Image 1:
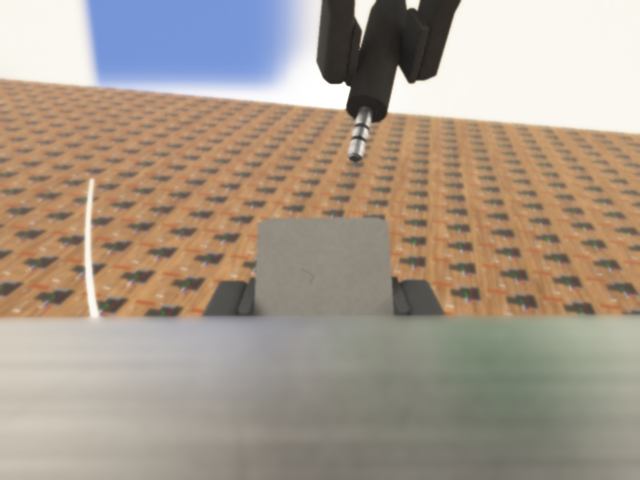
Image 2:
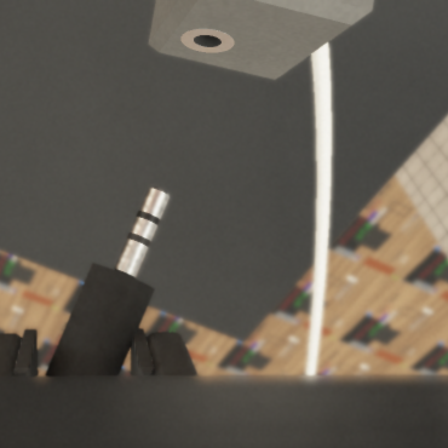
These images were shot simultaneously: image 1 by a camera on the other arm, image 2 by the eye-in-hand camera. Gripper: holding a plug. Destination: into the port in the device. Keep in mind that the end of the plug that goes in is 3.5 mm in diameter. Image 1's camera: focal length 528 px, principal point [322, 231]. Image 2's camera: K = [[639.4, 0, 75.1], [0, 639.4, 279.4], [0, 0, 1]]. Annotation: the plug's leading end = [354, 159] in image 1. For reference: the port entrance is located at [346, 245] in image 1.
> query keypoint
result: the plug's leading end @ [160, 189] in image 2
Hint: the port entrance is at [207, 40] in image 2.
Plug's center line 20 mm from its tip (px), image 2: [107, 313]
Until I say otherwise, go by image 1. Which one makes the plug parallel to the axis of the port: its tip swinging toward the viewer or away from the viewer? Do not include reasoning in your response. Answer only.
Away
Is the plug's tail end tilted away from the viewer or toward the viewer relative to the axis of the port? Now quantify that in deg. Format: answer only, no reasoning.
3° away
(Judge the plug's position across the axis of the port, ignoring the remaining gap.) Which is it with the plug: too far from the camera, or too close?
Too far from the camera, 3.5 mm.
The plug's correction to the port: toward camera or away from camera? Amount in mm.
Toward camera, 3.5 mm.
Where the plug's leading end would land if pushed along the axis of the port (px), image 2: [184, 45]
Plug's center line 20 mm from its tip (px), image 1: [371, 89]
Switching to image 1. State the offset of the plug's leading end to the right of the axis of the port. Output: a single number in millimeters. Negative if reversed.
+2.2
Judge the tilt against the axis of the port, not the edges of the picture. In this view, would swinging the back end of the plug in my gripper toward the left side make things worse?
No
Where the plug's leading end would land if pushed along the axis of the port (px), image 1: [357, 251]
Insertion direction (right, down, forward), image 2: [0.17, -0.98, 0.04]
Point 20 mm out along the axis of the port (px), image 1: [344, 159]
